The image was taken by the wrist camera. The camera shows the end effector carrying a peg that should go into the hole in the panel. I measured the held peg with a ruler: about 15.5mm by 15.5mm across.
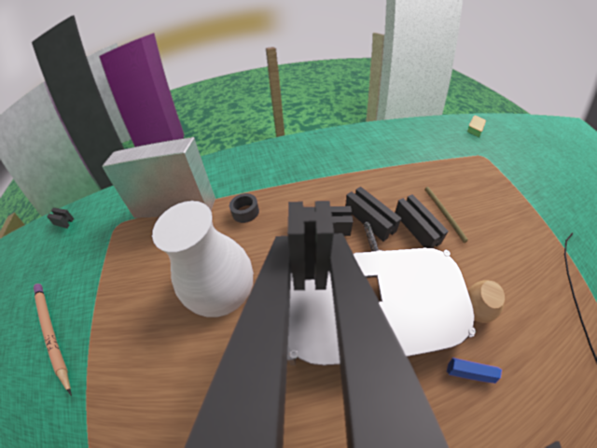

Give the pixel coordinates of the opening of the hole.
[365, 288]

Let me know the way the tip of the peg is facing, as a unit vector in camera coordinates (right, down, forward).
[0.03, 0.66, 0.75]

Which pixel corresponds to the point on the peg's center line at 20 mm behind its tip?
[309, 253]

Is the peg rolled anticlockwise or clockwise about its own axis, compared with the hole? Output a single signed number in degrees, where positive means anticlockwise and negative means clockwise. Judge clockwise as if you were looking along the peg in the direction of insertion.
0

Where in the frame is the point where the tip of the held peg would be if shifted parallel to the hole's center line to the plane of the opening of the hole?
[310, 291]

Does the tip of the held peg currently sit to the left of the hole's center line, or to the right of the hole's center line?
left

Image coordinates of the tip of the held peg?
[309, 276]
